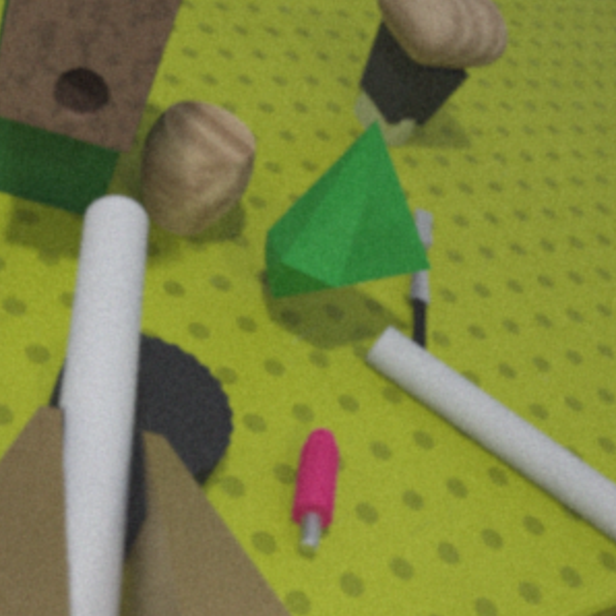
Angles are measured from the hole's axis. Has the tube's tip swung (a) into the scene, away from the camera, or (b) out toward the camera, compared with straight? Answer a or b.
b
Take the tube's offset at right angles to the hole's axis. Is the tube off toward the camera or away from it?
toward
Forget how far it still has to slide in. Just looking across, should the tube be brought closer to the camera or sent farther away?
farther away
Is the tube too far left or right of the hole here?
right
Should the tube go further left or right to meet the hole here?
left
